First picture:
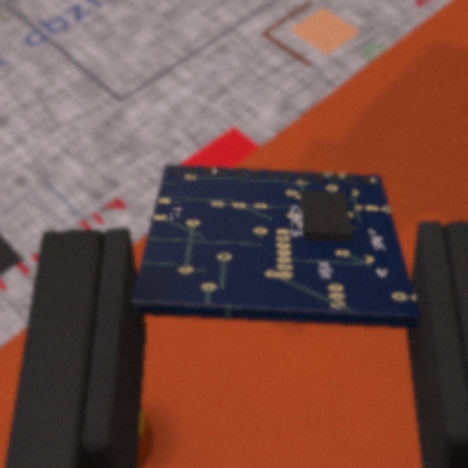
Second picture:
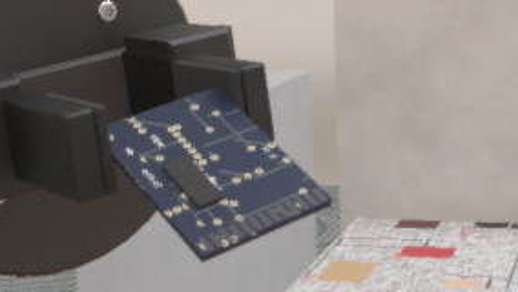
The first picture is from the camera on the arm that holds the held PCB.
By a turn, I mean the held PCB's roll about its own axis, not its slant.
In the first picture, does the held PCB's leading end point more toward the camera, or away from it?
away
